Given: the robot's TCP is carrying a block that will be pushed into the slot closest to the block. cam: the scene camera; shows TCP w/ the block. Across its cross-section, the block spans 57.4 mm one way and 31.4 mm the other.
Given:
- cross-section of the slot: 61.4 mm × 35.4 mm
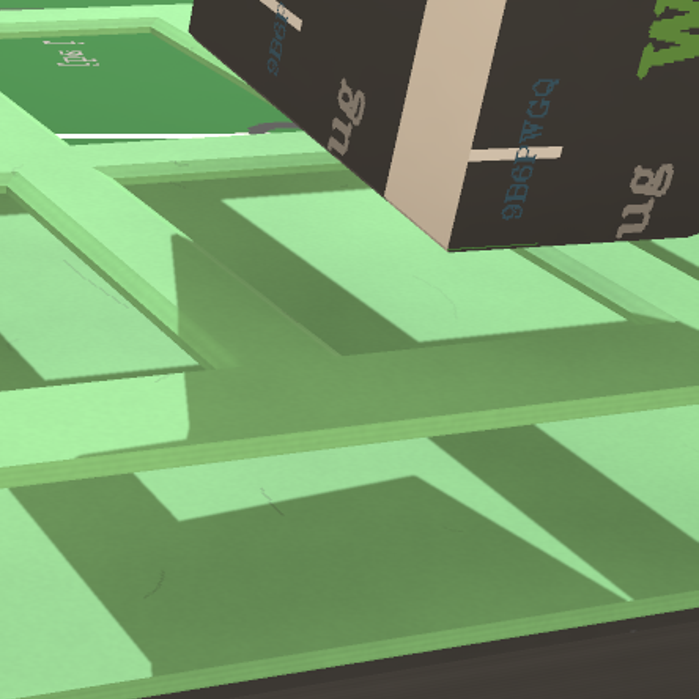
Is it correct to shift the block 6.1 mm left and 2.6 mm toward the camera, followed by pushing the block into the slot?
No. Swing the block's top 7° left and 6° away from the camera, pivoting on its leading end. Turn it 4° clockwise, as seen from its top. Then make that move, and slide it straight in.
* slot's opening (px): [362, 237]
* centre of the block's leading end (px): [427, 133]
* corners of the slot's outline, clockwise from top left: [112, 170], [376, 153], [653, 316], [344, 347]
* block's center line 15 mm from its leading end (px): [457, 3]
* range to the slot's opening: 25.4 cm
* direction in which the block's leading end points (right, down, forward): [-0.16, 0.87, 0.46]
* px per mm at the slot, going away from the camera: 2.7
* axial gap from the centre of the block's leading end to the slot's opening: 11.7 mm
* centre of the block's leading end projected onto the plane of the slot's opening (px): [418, 235]
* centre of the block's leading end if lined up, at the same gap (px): [371, 135]
